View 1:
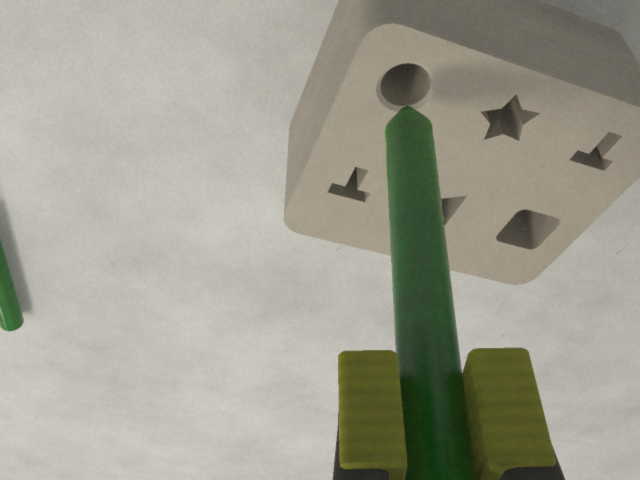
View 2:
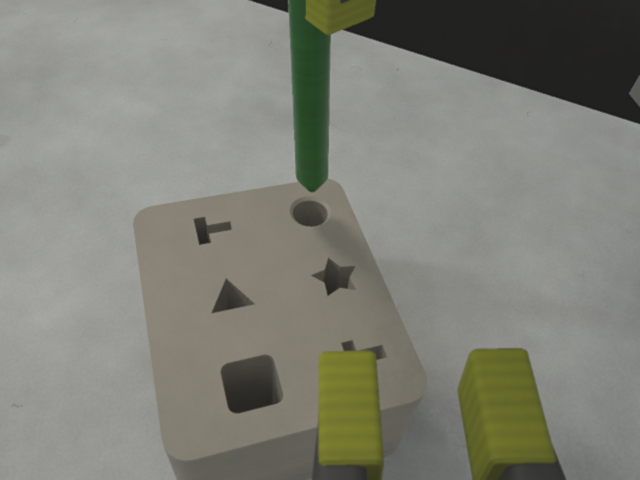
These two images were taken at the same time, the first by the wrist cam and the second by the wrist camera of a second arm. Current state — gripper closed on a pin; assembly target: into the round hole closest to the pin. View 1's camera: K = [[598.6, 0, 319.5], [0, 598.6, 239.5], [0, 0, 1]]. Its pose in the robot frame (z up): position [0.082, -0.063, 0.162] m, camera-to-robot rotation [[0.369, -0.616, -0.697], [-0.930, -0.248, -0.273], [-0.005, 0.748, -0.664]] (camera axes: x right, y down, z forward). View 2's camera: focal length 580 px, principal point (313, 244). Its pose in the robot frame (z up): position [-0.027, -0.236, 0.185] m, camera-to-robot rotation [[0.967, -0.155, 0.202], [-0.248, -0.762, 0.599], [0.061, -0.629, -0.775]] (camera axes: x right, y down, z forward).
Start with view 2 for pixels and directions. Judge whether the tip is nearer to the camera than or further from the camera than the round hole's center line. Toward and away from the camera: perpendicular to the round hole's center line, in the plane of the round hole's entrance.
further
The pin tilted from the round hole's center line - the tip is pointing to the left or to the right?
right
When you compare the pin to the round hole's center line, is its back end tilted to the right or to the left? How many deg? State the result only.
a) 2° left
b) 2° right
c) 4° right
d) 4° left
d
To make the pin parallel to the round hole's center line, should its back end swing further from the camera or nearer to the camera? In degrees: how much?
1° further
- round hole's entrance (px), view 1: (405, 87)
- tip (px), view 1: (407, 111)
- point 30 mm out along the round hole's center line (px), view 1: (419, 174)
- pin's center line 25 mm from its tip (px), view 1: (414, 195)
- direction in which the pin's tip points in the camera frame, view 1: [0.03, -0.79, 0.61]
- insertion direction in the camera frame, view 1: [0.00, -0.75, 0.66]
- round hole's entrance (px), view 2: (310, 211)
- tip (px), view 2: (312, 188)
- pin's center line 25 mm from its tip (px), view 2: (311, 128)
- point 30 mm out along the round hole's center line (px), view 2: (316, 142)
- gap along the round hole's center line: 9.9 mm
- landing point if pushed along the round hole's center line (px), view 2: (310, 209)
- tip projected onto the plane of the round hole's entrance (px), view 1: (403, 86)
